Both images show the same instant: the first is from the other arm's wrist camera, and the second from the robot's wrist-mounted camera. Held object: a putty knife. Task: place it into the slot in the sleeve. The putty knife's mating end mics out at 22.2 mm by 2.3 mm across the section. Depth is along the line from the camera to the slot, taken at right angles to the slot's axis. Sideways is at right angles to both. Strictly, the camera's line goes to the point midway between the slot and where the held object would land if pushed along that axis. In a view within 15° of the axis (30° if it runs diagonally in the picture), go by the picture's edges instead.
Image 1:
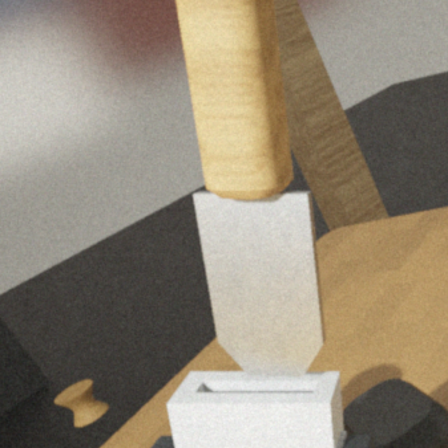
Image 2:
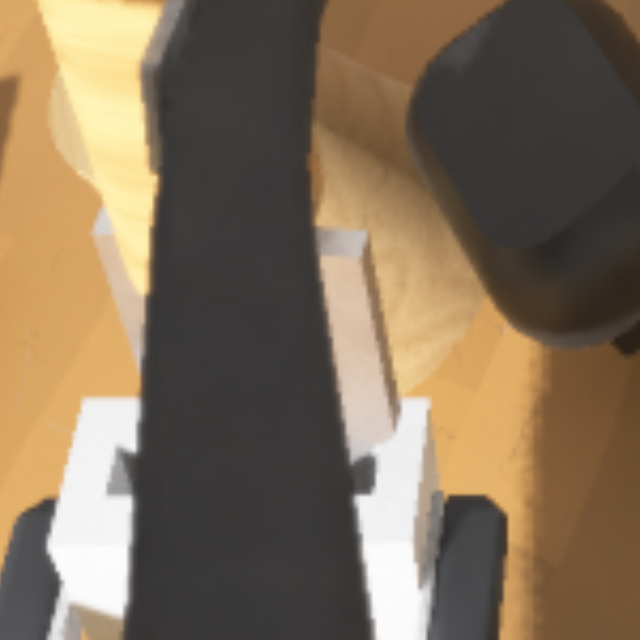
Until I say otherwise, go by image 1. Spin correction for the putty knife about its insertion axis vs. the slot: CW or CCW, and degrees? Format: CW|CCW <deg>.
CCW 6.5

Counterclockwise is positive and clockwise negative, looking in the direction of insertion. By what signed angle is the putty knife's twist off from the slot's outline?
-6.5°

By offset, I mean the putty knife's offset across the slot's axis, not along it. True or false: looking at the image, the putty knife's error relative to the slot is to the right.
True

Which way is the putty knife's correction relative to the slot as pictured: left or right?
Left

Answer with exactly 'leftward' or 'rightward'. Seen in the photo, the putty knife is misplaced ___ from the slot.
rightward

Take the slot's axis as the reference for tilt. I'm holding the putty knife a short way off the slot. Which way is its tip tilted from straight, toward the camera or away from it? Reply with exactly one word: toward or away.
toward

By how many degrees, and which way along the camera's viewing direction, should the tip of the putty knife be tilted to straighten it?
2.4° away from the camera
